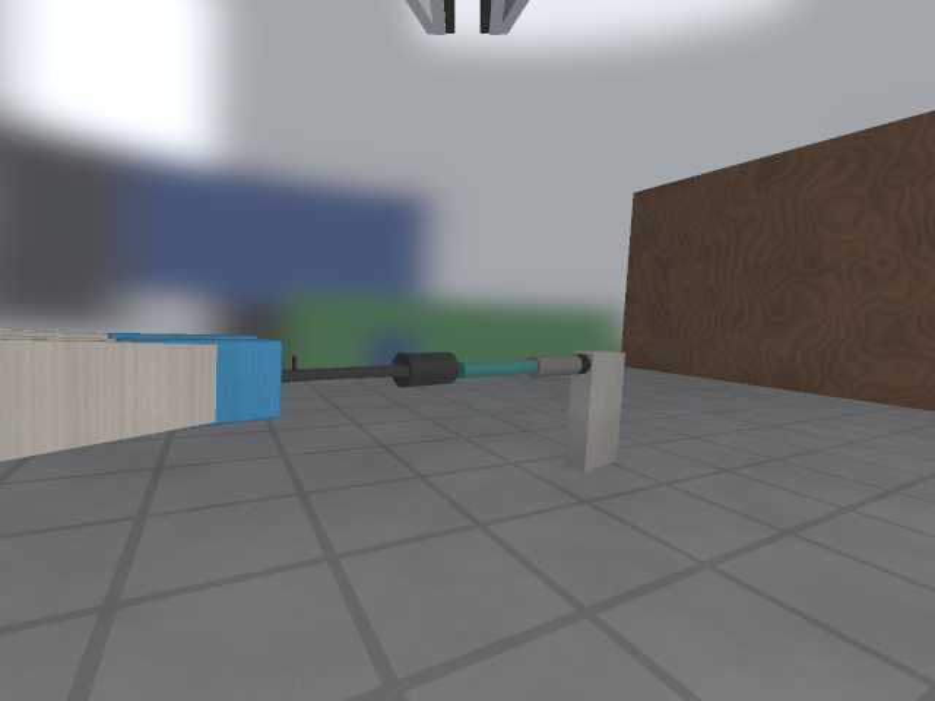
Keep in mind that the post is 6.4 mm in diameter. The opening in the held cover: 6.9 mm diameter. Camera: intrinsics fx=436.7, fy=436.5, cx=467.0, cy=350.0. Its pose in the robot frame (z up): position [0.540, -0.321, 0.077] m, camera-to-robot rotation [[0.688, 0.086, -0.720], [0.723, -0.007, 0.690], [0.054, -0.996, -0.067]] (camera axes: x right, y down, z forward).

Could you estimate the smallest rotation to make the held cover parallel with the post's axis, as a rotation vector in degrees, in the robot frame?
[0, 0, 0]
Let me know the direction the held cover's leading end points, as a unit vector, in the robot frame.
[0.00, 1.00, 0.00]
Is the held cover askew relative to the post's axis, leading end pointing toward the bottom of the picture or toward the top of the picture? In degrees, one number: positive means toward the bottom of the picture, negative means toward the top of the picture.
0
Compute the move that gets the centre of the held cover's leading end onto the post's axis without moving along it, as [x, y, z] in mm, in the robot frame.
[0.8, 0.0, -1.0]
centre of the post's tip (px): [459, 370]
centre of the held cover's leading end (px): [448, 367]
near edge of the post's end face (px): [465, 370]
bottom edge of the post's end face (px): [460, 378]
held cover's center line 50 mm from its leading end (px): [325, 373]
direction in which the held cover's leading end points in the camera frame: [0.72, -0.01, 0.69]
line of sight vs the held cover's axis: 49°
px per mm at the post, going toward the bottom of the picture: 2.6
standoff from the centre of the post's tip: 5.1 mm
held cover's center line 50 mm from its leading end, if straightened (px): [325, 373]
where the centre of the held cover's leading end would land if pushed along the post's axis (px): [458, 367]
